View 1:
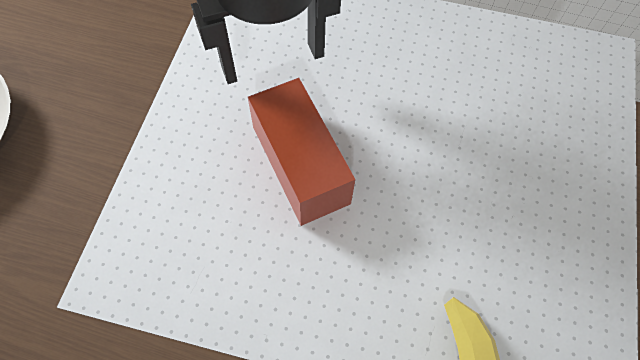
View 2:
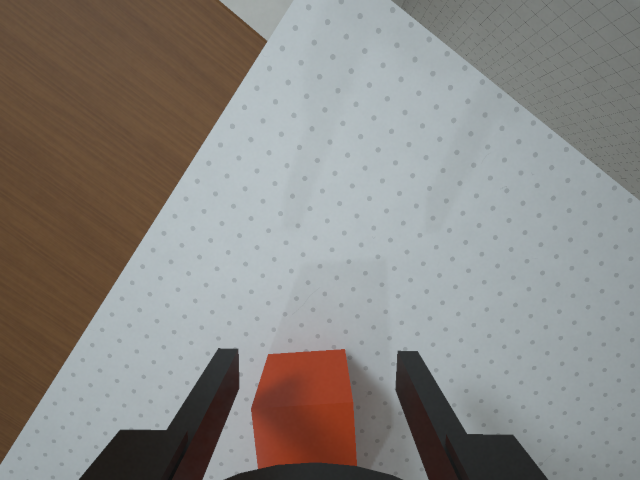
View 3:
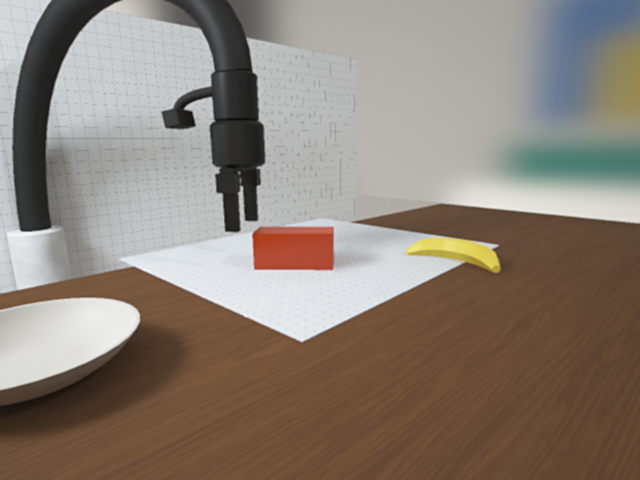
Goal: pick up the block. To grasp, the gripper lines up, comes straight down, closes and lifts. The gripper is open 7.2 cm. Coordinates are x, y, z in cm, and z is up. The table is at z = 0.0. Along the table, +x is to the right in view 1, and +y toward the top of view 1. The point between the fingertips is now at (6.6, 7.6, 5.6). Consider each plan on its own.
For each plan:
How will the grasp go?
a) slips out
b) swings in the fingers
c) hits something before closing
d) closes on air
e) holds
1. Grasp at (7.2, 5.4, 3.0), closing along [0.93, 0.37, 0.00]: e
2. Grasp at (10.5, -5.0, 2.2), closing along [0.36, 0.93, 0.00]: c
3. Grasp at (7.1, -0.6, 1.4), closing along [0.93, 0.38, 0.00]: c
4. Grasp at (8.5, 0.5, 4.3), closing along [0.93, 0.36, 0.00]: e
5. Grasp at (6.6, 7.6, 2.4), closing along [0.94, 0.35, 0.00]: d
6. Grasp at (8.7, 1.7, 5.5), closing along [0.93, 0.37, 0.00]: d
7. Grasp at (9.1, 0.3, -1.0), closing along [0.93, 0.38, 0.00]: c
